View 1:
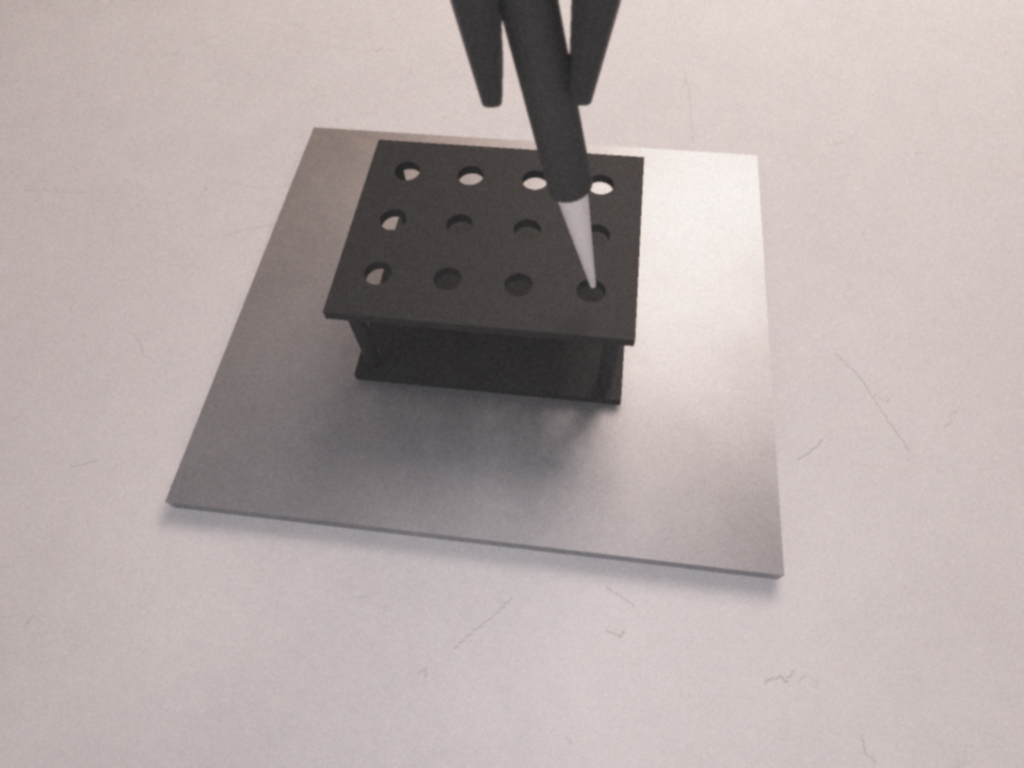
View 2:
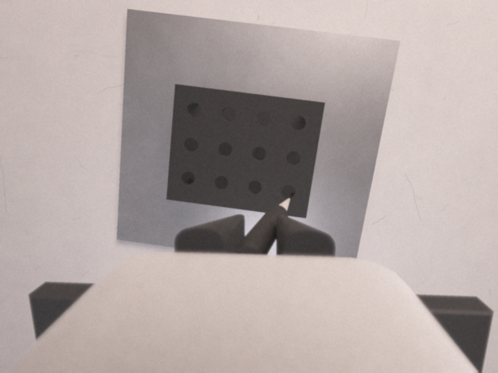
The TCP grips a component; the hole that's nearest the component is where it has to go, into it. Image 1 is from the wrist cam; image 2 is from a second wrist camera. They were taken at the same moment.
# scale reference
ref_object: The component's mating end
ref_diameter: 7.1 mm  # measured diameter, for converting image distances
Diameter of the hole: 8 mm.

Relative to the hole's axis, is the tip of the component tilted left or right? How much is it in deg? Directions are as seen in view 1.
12° right
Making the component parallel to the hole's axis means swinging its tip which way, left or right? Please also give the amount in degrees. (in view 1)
12° left
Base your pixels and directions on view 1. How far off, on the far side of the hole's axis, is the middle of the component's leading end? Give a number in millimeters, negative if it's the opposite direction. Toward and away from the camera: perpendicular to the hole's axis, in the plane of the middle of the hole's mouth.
-3.1
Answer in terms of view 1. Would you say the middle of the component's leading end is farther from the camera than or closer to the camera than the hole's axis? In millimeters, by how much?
3.1 mm closer
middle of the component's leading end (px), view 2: (288, 199)
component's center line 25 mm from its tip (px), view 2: (281, 209)
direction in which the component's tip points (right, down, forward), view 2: [0.26, -0.16, 0.95]
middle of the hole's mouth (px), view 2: (288, 191)
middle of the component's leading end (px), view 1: (593, 285)
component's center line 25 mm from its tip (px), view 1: (578, 219)
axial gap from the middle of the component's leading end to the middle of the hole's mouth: 6.4 mm
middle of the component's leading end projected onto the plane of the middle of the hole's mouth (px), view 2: (288, 196)
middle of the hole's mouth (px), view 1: (591, 290)
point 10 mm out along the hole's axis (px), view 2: (289, 195)
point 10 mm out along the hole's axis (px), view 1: (593, 267)
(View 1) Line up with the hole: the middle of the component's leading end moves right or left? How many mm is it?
0.4 mm left
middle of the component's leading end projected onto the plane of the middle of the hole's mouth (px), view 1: (591, 300)
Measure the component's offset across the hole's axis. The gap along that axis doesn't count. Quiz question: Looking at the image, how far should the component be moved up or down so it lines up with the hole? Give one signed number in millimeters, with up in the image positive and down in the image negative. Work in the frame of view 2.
+3.2 mm
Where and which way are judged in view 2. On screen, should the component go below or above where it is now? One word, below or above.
above
